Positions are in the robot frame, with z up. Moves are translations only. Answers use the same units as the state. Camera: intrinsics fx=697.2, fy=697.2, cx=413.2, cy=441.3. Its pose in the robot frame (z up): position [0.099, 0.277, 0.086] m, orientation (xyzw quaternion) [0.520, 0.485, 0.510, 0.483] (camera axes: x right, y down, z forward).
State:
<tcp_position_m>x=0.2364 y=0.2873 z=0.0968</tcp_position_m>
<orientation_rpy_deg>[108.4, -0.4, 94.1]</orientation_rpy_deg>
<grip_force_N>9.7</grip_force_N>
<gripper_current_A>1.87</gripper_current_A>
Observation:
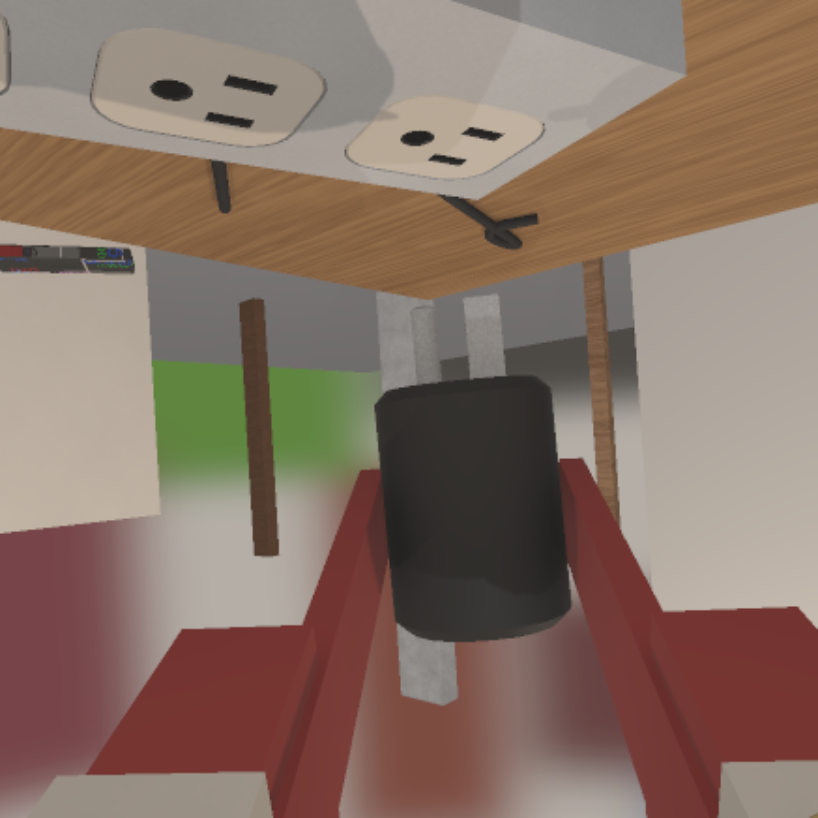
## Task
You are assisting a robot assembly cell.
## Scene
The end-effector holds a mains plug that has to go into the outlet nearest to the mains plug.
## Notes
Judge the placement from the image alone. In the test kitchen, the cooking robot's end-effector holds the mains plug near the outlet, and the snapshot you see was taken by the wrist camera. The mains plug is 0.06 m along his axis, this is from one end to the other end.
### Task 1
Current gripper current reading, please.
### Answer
1.87 A
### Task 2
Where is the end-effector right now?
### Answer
x=0.2364 y=0.2873 z=0.0968
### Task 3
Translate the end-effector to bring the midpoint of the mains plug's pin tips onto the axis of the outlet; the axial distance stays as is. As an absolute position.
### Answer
x=0.2409 y=0.2876 z=0.0968
